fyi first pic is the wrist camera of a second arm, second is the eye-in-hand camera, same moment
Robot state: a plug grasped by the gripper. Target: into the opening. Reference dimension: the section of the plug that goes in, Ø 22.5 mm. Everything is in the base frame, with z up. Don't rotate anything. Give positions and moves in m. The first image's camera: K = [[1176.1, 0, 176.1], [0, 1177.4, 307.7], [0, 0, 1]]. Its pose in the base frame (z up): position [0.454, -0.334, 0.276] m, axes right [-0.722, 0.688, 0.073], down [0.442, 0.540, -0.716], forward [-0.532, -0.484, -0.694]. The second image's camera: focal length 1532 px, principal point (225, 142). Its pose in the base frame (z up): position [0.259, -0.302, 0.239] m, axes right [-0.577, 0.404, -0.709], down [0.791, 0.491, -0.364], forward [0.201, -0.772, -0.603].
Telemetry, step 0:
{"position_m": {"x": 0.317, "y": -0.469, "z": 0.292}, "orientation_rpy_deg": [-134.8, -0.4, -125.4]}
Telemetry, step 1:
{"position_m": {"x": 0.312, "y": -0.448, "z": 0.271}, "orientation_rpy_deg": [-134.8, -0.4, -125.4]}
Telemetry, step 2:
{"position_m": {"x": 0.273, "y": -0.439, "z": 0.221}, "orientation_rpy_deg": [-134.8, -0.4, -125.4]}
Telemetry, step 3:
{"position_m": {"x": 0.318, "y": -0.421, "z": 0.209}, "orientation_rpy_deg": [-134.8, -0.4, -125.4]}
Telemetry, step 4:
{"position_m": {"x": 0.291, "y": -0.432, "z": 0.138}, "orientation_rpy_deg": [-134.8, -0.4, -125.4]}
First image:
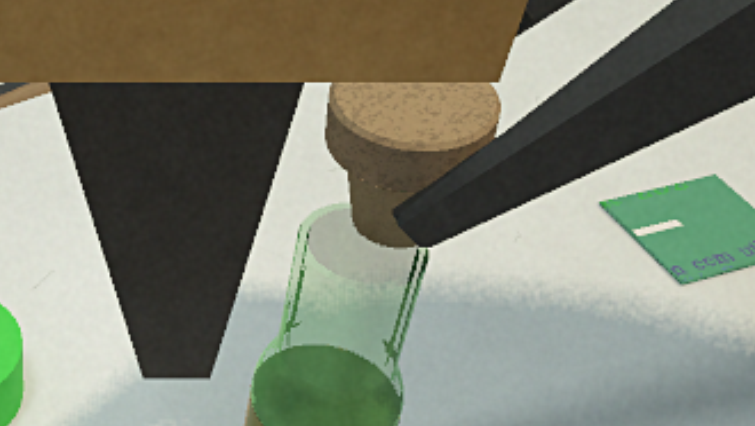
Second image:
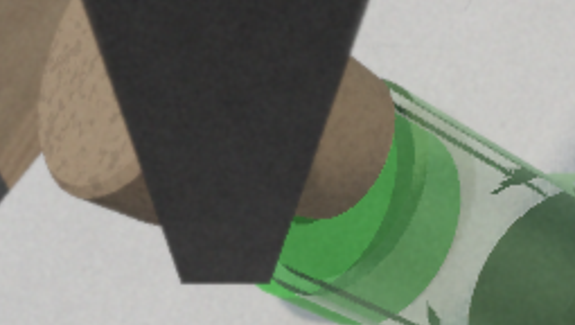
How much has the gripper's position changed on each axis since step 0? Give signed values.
{"x": -0.026, "y": 0.037, "z": -0.154}

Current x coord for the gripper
0.291 m

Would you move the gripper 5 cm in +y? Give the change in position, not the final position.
{"x": 0.000, "y": 0.050, "z": 0.000}
